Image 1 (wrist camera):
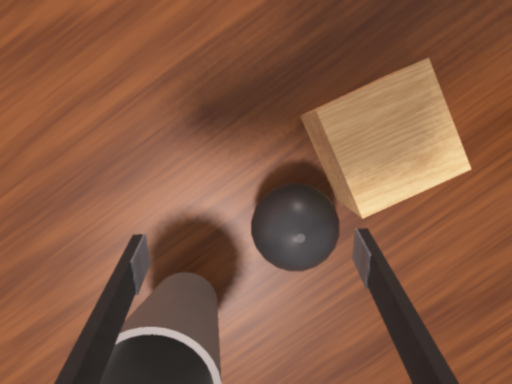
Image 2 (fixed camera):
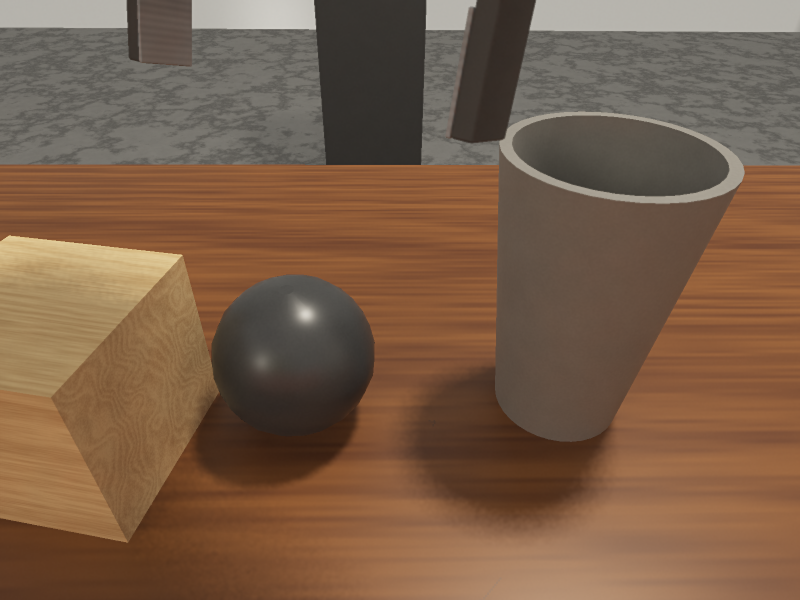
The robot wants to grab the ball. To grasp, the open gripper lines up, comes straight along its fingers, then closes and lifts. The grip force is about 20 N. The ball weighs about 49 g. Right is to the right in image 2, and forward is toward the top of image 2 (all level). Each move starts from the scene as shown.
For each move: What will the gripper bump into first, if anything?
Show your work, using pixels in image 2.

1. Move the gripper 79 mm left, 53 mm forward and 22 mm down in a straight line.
Path of the gripper's tip: [292, 94] to [58, 112]
Height above the table: 122 mm to 100 mm
Nothing is in the way.
Answer: Nothing

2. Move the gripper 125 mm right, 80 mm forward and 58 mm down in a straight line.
Path of the gripper's tip: [292, 94] to [676, 188]
Height above the table: 122 mm to 64 mm
After 73 mm, a finger hits the cup at [689, 193].
Answer: The cup

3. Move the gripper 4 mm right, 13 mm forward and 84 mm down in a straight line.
Path of the gripper's tip: [292, 94] to [342, 362]
Height above the table: 122 mm to 38 mm
After 72 mm, a finger hits the ball at [258, 284].
Answer: The ball

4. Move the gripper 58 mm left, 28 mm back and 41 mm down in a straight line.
Path of the gripper's tip: [292, 94] to [0, 343]
Height above the table: 122 mm to 81 mm
Nothing is in the way.
Answer: Nothing

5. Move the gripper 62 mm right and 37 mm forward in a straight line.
Path of the gripper's tip: [292, 94] to [564, 51]
Height above the table: 122 mm to 122 mm
Nothing is in the way.
Answer: Nothing
